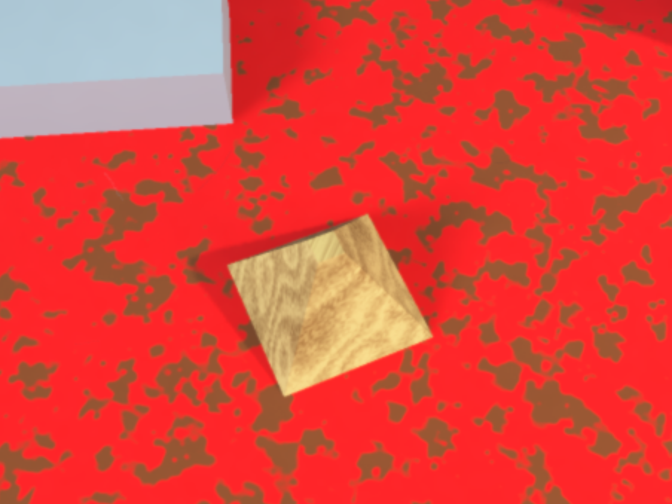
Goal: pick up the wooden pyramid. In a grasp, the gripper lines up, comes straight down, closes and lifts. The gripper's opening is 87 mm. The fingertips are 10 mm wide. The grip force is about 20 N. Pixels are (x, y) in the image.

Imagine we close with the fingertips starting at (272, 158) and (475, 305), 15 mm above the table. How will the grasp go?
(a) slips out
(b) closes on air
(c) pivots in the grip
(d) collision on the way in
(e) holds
a
